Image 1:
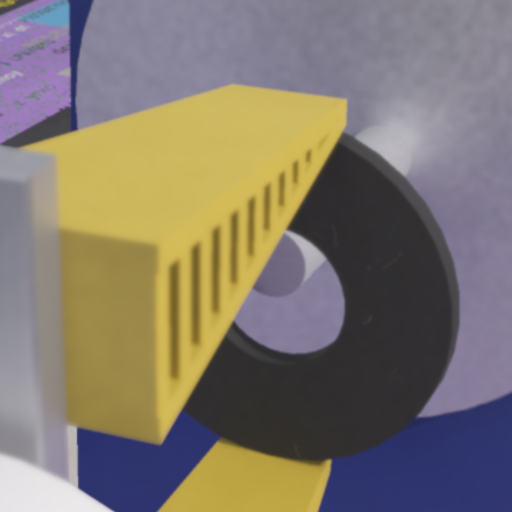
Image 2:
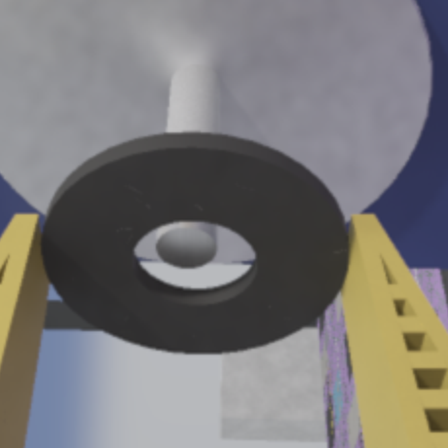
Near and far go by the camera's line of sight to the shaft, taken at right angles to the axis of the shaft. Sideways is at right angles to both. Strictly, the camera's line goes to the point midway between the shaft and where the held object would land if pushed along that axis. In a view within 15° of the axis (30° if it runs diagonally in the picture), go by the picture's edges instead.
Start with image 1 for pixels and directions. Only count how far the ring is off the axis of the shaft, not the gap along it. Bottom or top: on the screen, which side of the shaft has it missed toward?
bottom
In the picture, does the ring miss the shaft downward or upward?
It misses downward in the picture.
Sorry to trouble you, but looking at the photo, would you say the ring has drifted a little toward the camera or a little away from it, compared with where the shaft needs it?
toward
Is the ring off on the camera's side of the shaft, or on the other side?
the camera's side
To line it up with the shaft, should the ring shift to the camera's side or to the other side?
the other side
